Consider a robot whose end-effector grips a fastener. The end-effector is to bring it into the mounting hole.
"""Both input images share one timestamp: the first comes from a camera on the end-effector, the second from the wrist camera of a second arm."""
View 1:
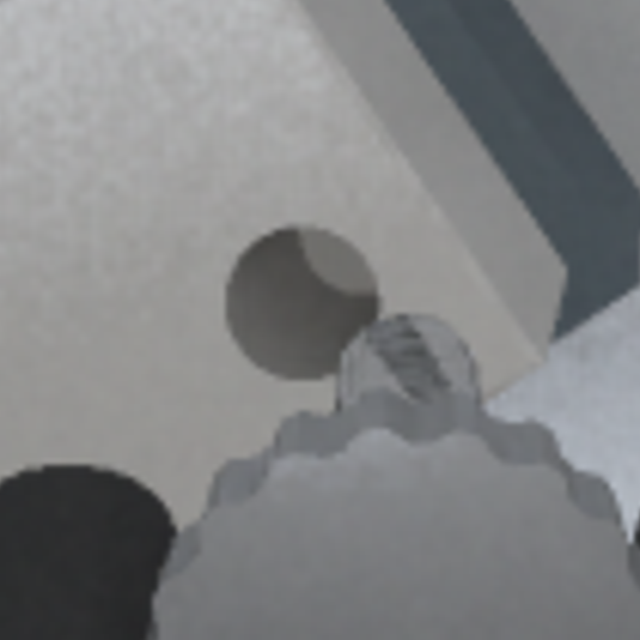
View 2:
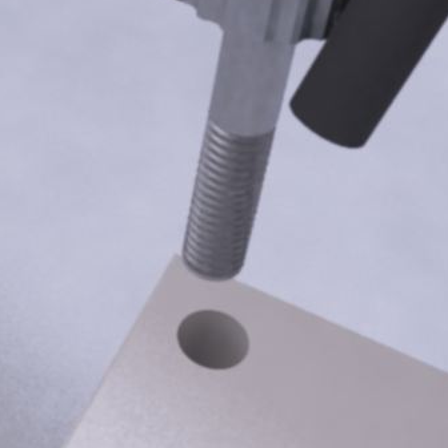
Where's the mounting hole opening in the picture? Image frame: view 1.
[302, 303]

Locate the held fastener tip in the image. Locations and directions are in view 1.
[408, 381]

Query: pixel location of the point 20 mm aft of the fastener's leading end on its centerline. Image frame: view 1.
[408, 462]

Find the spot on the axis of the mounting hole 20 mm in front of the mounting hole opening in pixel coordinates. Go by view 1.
[252, 362]

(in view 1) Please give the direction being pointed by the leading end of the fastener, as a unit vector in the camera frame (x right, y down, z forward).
[-0.04, 0.00, 1.00]

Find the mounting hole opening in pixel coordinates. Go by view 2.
[213, 339]

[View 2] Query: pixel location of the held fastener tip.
[212, 260]

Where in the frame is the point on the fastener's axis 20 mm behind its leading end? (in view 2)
[232, 163]

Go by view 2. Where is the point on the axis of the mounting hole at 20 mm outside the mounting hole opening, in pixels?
[240, 259]

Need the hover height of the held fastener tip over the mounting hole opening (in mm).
7.9

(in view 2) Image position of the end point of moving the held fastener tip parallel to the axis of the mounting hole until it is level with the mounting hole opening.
[202, 290]

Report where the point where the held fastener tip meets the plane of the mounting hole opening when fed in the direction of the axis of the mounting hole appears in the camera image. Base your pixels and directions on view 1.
[420, 357]

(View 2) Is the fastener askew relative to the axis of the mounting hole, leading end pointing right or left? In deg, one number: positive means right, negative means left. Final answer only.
3.8

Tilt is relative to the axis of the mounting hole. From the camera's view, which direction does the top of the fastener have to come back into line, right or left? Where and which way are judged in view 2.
Right

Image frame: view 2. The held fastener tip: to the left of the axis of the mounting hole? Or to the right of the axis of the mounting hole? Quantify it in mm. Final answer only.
3.9 mm left

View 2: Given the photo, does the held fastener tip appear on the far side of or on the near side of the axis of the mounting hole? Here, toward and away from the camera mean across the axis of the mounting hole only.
far side

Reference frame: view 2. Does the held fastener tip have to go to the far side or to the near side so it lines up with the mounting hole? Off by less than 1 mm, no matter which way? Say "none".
near side

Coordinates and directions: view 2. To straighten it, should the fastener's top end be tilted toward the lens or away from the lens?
Toward the lens, 5.2 degrees.

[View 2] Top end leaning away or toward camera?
away
